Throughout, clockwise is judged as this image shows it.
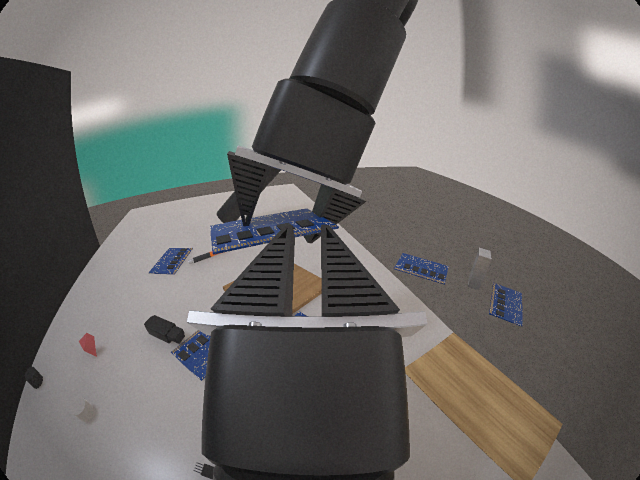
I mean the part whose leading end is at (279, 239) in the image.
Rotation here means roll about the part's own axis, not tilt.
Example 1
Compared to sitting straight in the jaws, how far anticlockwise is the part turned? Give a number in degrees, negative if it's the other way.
24

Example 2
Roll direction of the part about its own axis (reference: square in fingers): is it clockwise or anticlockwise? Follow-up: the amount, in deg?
24° anticlockwise
